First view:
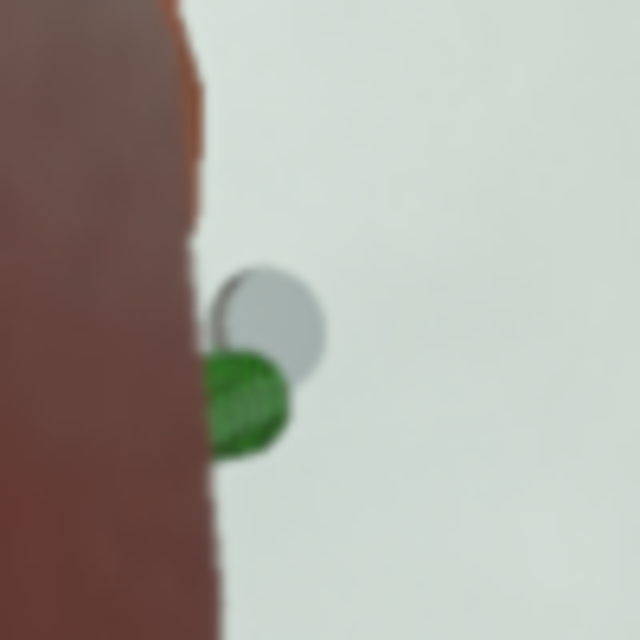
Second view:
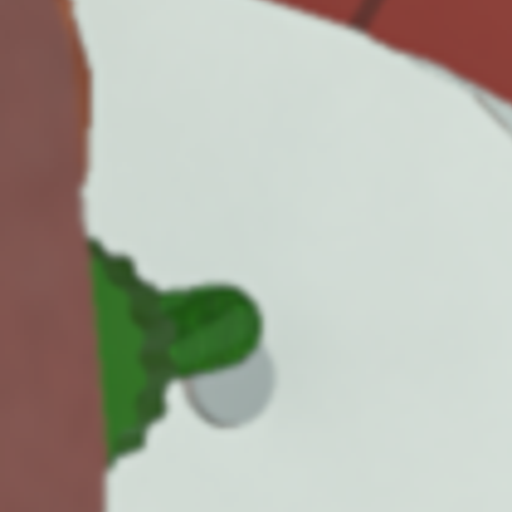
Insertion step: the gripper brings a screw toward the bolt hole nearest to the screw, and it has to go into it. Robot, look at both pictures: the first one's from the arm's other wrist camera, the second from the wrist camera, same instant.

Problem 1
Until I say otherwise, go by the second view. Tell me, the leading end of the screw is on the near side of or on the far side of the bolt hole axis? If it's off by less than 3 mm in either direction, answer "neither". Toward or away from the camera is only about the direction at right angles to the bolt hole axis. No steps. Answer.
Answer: neither
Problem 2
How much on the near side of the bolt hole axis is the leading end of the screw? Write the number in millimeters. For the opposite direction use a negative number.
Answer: +0.4
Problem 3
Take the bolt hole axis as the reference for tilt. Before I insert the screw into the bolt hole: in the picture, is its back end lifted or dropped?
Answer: Dropped
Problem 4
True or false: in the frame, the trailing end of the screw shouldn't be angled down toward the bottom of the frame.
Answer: True
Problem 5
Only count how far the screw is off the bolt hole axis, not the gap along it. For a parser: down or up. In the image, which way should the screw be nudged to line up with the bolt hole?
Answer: down
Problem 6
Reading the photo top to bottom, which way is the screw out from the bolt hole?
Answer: Toward the top
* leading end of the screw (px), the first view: (242, 402)
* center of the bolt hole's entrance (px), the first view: (266, 330)
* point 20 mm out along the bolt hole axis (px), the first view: (23, 404)
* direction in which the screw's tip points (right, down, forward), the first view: [0.37, -0.04, 0.93]
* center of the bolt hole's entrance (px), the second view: (227, 377)
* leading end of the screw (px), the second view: (224, 325)
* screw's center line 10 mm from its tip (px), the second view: (145, 340)
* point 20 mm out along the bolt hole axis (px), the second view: (63, 382)
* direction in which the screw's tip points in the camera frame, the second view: [0.37, -0.04, 0.93]
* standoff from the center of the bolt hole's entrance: 1.7 mm
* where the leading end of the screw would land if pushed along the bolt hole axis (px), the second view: (235, 325)
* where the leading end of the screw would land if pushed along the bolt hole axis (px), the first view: (259, 396)
